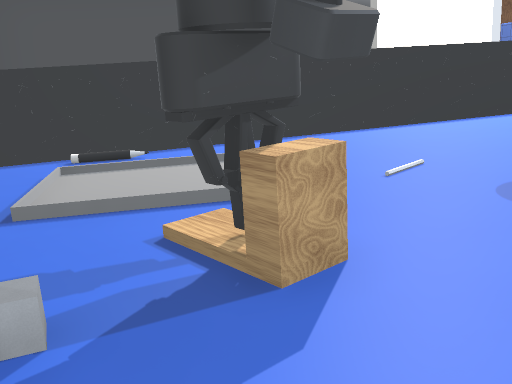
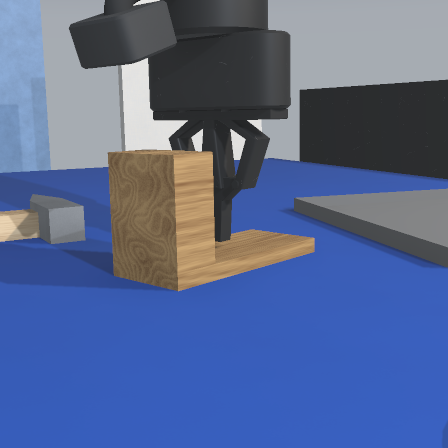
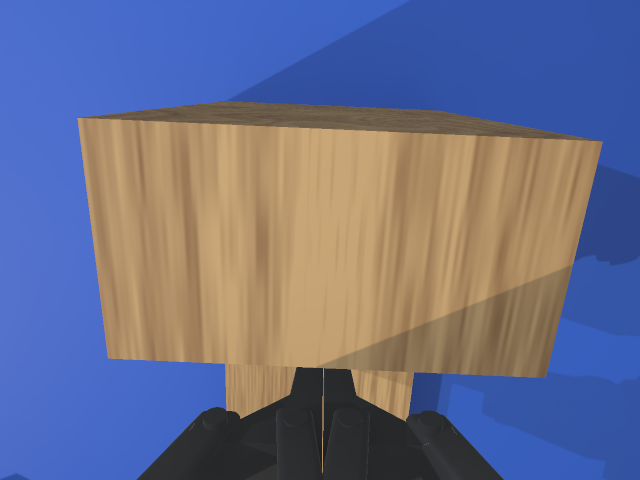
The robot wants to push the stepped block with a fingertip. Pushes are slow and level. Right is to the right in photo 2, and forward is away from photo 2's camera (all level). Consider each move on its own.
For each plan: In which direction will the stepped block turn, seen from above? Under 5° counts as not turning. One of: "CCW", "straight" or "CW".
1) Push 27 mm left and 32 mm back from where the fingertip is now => straight
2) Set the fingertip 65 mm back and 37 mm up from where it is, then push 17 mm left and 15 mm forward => CW
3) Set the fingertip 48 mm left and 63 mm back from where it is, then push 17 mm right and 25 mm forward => straight
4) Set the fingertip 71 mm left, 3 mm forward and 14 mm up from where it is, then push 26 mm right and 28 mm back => CCW
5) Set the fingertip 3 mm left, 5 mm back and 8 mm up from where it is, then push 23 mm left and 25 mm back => straight
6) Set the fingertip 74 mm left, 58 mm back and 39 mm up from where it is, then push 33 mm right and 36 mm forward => CW
